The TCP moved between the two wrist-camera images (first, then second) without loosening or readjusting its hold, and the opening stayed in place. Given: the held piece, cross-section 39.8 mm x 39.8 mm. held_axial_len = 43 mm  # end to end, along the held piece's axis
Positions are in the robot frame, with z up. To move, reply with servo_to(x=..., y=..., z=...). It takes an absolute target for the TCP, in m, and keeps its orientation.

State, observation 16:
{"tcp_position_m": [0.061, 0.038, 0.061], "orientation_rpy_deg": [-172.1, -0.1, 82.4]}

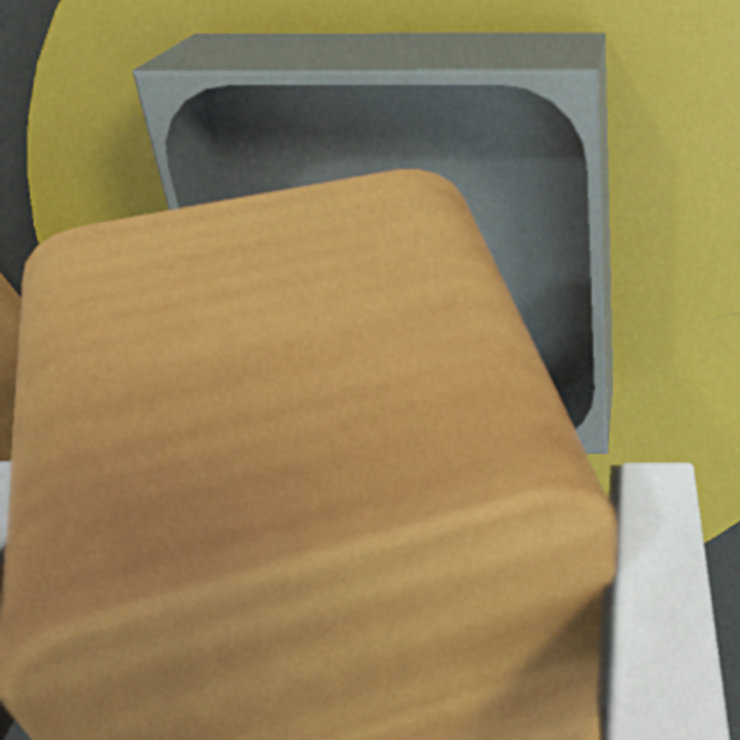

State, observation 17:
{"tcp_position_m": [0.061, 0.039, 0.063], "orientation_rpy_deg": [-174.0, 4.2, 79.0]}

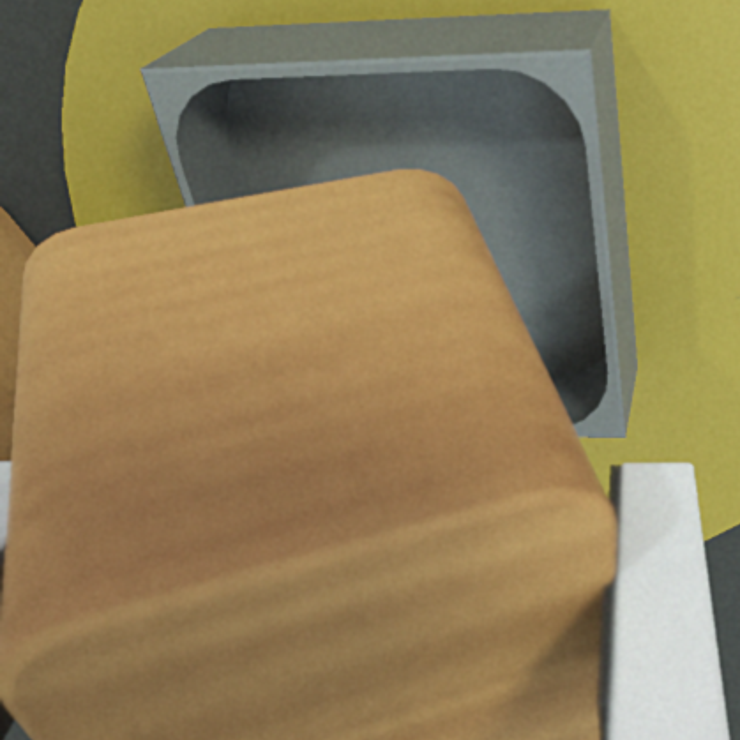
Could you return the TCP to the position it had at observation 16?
servo_to(x=0.061, y=0.038, z=0.061)
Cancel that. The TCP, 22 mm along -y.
servo_to(x=0.061, y=0.017, z=0.063)
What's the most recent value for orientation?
[-174.0, 4.2, 79.0]
